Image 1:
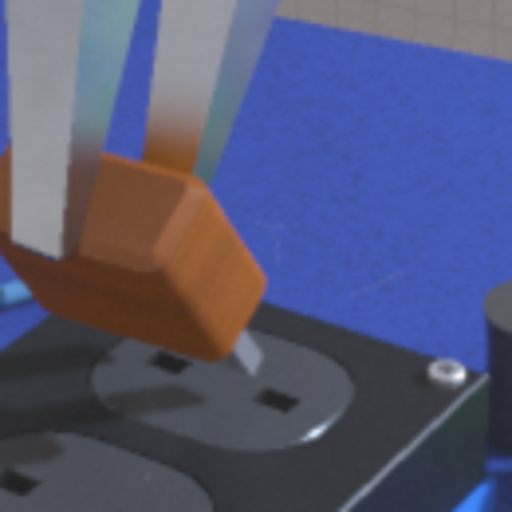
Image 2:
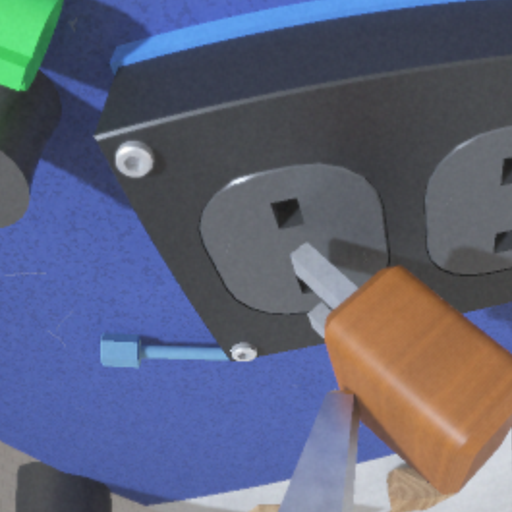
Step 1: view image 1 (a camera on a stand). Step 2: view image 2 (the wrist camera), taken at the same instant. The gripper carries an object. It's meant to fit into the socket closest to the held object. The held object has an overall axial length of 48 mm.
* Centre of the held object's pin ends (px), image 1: (191, 347)
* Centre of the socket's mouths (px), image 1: (221, 381)
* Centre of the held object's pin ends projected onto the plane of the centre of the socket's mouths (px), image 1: (191, 370)

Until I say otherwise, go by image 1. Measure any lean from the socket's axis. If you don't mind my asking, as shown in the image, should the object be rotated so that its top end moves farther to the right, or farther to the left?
Its top end should move 22° farther to the right.

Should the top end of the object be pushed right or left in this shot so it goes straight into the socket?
Right.
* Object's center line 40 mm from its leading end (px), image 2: (457, 421)
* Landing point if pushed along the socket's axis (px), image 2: (305, 269)

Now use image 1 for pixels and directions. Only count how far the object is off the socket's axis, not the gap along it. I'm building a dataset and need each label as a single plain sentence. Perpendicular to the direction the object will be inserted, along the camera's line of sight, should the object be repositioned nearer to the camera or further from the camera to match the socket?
It should be repositioned nearer to the camera.

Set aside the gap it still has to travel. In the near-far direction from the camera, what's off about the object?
It's too far from the camera.
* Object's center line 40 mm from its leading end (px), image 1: (99, 220)

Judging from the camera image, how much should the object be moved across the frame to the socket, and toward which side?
5.2 mm toward the right

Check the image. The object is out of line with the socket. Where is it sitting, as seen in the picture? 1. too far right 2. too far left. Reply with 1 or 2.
2
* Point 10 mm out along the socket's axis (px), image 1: (221, 329)
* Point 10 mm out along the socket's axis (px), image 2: (304, 291)
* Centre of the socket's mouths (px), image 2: (299, 251)
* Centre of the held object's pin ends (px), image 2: (308, 287)

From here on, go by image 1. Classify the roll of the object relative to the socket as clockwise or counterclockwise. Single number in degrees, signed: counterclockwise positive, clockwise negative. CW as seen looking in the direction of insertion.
-2

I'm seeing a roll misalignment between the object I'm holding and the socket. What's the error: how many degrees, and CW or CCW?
2° CW

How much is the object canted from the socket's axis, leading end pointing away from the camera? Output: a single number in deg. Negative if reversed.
26

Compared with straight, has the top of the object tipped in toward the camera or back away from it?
It has tipped 26 degrees in toward the camera.
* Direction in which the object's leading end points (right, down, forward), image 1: [0.35, 0.65, 0.68]
